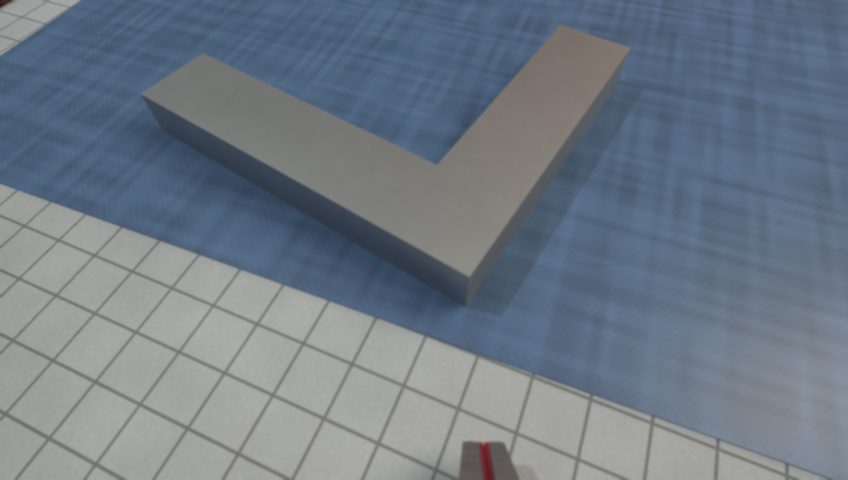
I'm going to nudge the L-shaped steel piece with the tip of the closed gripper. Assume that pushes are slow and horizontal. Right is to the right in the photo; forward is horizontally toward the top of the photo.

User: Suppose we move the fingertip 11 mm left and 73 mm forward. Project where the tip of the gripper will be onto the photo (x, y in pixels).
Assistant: (425, 178)

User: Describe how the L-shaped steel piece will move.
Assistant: It slides, and turns counterclockwise by about 15° (seen from above).
